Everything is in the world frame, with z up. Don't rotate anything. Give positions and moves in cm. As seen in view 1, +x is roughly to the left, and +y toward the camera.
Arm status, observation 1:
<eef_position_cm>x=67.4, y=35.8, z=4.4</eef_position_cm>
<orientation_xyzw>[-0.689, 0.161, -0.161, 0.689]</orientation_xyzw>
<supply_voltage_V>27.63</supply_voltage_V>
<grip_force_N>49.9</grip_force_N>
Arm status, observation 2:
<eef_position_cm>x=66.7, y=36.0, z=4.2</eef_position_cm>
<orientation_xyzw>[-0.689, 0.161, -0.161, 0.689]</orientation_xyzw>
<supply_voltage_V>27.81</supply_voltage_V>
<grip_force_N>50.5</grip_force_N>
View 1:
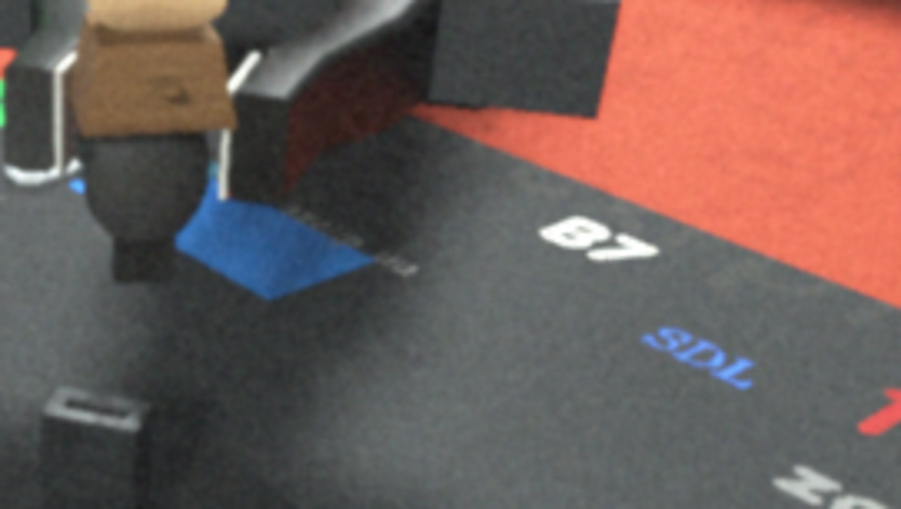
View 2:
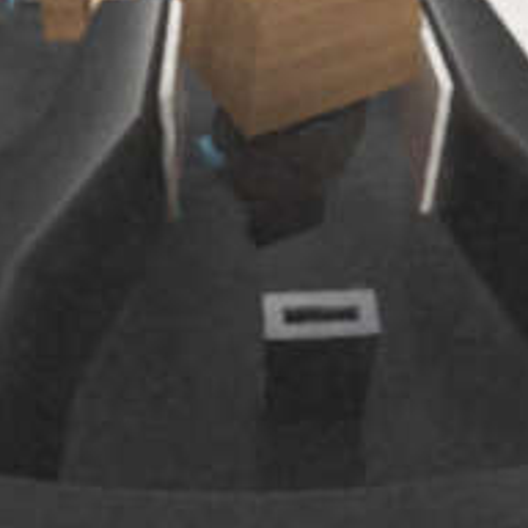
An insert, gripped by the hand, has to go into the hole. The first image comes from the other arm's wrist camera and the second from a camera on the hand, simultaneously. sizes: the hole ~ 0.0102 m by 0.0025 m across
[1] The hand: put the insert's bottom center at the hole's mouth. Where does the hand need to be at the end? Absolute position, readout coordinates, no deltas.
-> x=67.4, y=36.1, z=1.9
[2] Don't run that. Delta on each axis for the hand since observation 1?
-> x=-0.7, y=0.2, z=-0.2
